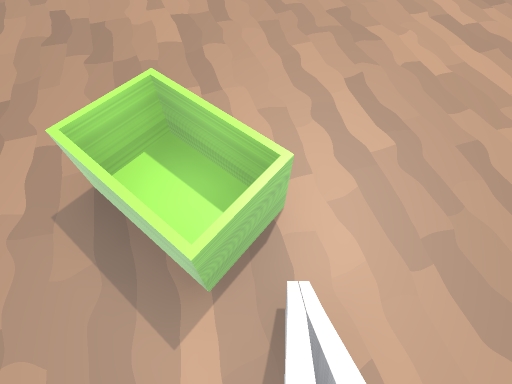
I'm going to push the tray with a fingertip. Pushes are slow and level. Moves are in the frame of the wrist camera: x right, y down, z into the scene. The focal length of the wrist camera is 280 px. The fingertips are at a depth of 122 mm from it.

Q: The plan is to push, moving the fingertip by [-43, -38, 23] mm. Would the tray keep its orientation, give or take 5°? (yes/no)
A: yes

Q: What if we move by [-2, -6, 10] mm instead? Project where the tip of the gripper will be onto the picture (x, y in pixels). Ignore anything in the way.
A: [289, 280]

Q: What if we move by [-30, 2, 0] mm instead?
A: [226, 305]

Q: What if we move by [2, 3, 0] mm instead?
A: [300, 306]
